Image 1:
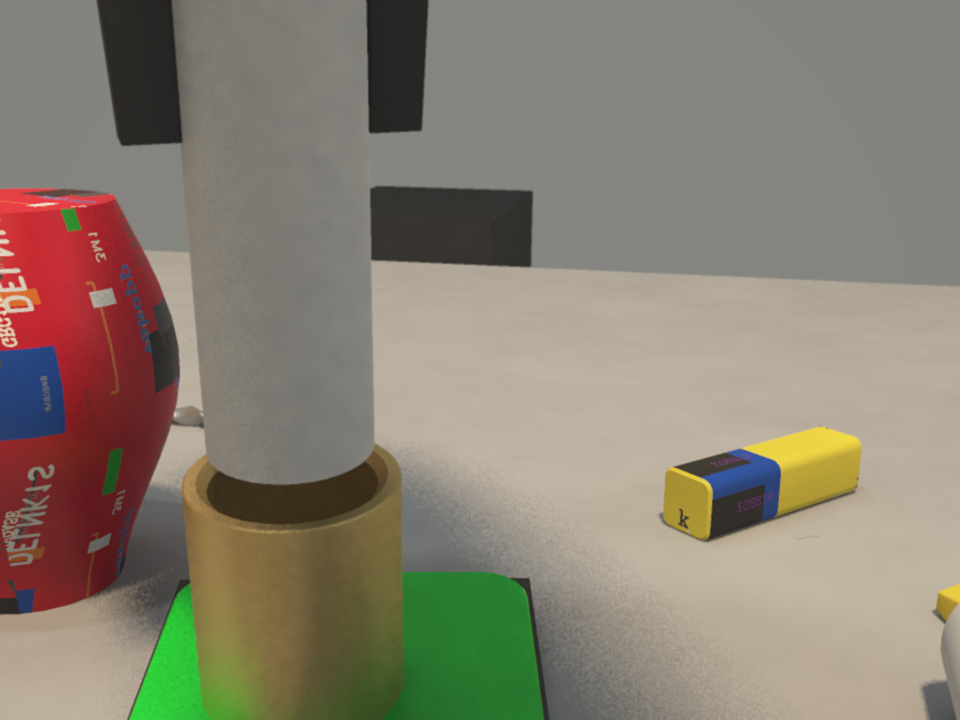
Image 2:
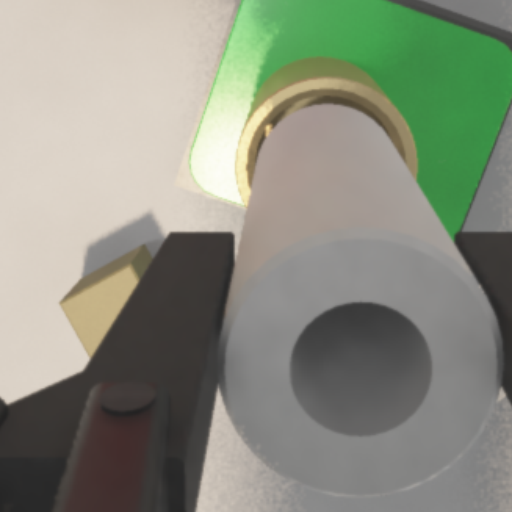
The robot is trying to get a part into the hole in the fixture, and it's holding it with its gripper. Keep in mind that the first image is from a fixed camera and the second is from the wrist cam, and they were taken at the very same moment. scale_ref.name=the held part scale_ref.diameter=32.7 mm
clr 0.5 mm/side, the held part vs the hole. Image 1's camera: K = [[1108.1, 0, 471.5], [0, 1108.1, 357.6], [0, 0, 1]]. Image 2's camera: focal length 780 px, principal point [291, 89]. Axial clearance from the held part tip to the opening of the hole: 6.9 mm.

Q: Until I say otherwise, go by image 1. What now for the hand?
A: It's lined up and straight, so guide it straight in.
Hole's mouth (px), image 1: [292, 475]
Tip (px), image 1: [291, 444]
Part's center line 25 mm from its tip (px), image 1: [285, 325]
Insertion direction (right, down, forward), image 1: [-0.01, 0.93, 0.38]
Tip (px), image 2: [327, 175]
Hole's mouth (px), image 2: [326, 167]
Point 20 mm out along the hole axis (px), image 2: [329, 190]
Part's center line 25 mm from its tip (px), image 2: [332, 206]
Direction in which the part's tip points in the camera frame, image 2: [0.00, -0.13, 0.99]
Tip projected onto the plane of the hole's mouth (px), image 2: [326, 168]
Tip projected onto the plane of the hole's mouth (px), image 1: [292, 475]
